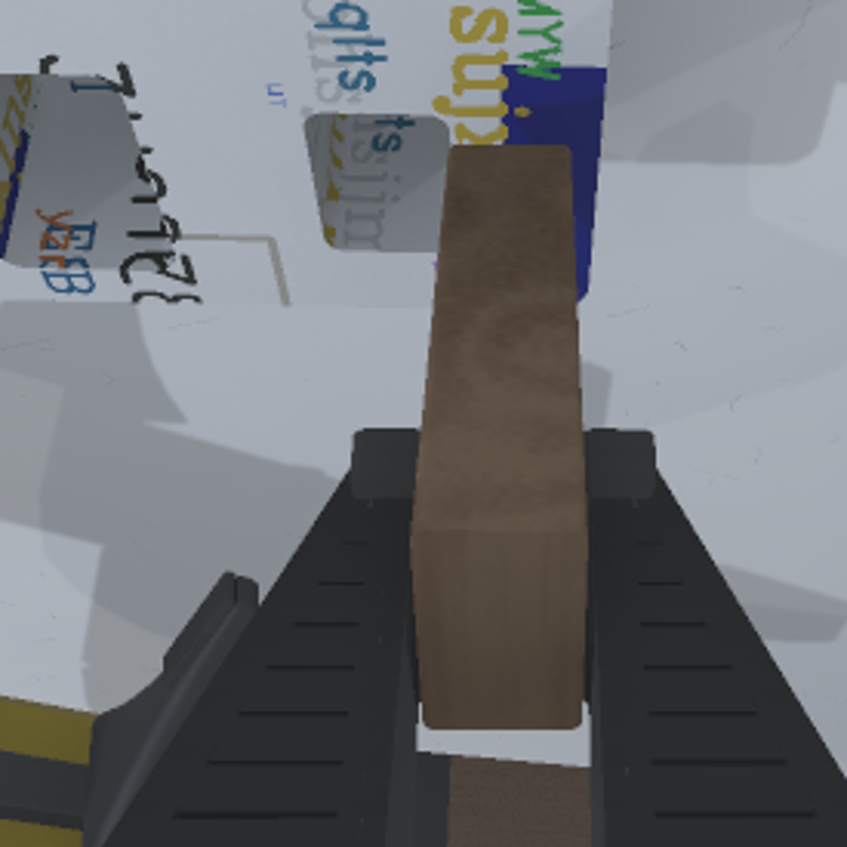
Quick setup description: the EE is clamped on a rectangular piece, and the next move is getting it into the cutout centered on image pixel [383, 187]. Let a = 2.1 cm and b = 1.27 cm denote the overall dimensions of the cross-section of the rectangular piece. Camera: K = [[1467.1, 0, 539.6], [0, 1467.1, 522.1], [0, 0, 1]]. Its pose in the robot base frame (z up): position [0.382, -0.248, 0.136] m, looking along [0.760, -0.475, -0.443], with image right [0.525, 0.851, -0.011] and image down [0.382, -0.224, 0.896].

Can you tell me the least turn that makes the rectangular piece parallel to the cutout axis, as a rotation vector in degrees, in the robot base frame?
[13, 20, 0]
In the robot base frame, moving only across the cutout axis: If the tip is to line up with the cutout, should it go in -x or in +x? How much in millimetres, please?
-x, 4.1 mm
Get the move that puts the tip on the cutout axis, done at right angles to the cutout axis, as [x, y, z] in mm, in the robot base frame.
[-4.1, -14.6, 0.0]
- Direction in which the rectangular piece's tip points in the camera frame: [0.00, -0.64, 0.76]
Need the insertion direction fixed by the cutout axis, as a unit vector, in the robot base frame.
[0.00, 0.00, -1.00]
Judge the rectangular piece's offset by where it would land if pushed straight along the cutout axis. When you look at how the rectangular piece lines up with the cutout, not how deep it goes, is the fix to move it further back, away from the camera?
Yes
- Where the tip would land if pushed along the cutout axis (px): [511, 163]
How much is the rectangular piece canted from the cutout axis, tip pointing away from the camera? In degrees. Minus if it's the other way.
24
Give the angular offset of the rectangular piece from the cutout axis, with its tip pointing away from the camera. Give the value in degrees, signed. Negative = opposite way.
24
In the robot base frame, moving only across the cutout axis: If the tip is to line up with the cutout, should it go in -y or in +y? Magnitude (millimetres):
-y, 14.6 mm
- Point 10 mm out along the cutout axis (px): [378, 260]
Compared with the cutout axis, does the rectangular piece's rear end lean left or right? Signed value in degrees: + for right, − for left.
-1
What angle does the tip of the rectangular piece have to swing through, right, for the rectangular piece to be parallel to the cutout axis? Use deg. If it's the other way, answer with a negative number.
-1
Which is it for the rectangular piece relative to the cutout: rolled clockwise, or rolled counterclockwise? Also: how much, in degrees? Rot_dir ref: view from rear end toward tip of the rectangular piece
Counterclockwise, 1 degree
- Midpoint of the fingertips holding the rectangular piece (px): [504, 465]
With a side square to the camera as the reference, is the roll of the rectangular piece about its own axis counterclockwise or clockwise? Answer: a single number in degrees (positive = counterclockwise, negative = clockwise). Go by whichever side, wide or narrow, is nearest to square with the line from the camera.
2
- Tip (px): [510, 235]
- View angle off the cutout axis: 51 degrees
